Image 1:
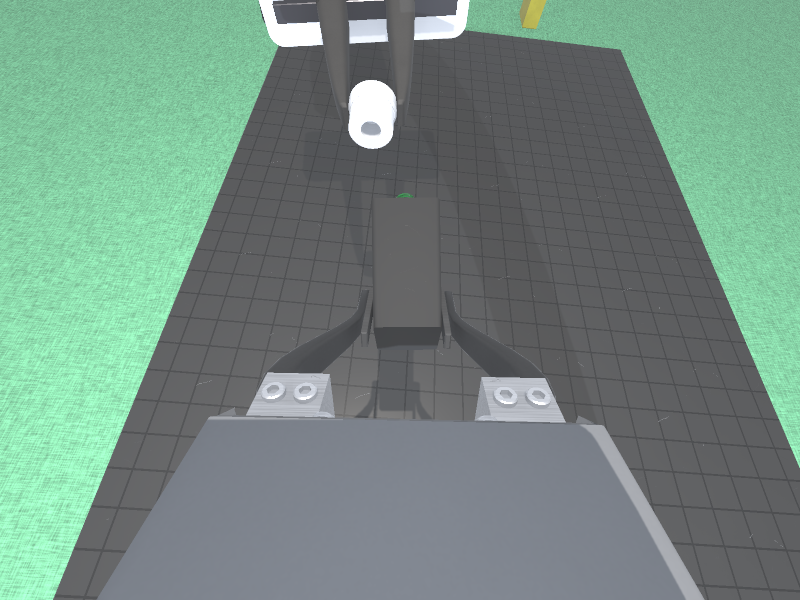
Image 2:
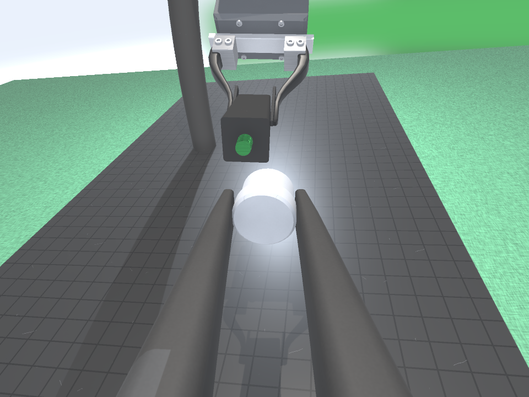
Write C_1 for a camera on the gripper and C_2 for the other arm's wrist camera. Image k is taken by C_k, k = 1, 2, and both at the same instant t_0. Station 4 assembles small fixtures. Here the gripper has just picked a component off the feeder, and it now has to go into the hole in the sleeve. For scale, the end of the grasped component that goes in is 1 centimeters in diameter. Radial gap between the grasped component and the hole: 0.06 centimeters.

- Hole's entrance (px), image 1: (370, 130)
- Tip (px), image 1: (405, 199)
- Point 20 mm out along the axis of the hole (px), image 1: (368, 155)
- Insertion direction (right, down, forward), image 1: [0.02, -0.89, 0.45]
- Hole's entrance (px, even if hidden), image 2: (268, 191)
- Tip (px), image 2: (243, 148)
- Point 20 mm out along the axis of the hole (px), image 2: (271, 172)
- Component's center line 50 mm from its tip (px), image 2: (251, 120)
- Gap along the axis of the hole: 4.96 cm
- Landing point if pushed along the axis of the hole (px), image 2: (227, 190)
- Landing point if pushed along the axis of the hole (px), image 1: (406, 131)
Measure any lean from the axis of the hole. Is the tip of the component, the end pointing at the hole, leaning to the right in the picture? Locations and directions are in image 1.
No
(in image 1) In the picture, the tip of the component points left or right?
left
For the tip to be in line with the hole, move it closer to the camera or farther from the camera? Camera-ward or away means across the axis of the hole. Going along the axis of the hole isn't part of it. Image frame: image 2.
Closer
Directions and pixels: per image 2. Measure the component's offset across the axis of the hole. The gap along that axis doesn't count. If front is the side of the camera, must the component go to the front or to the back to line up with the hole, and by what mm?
To the front, 5.6 mm.
